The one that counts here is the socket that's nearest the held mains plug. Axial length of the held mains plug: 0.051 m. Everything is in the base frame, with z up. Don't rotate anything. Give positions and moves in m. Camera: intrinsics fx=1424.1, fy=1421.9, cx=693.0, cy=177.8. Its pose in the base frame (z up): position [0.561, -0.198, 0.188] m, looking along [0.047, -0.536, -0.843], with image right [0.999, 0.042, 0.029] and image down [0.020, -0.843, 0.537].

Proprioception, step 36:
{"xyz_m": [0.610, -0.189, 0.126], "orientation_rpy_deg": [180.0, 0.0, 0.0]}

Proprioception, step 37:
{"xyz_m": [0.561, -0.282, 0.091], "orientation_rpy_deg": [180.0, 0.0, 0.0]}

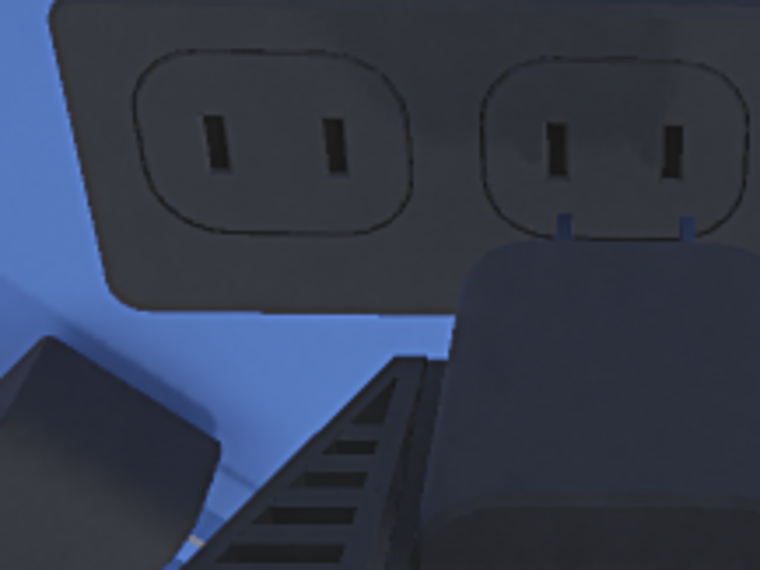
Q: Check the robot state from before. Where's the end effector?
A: [0.561, -0.282, 0.091]

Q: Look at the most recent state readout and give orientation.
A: [180.0, 0.0, 0.0]

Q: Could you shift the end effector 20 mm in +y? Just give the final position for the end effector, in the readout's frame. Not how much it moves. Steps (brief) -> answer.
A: Now at [0.561, -0.282, 0.091]
Move by [0.000, 0.020, 0.000]
x: 0.561 + 0.000 = 0.561
y: -0.282 + 0.020 = -0.262
z: 0.091 + 0.000 = 0.091
So: [0.561, -0.262, 0.091]
